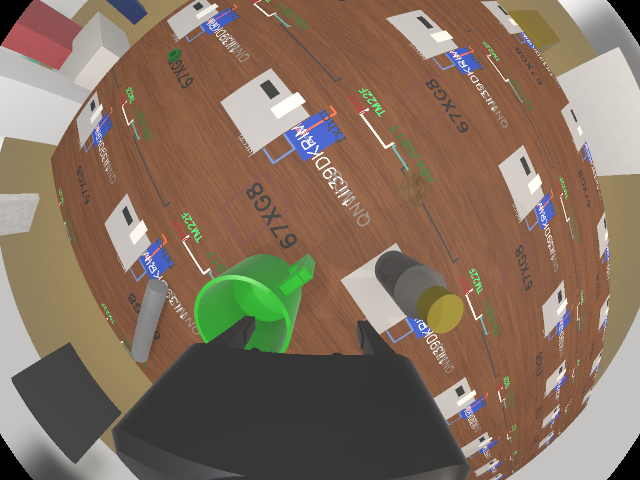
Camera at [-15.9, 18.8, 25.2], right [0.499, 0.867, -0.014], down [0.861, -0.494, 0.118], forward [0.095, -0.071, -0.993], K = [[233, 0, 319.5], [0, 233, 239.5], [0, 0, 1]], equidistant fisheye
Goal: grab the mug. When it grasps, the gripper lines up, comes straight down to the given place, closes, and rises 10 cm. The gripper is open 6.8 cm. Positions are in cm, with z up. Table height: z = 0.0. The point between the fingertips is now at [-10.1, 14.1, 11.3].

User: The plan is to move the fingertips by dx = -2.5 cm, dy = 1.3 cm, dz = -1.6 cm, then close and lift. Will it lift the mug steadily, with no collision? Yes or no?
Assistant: No
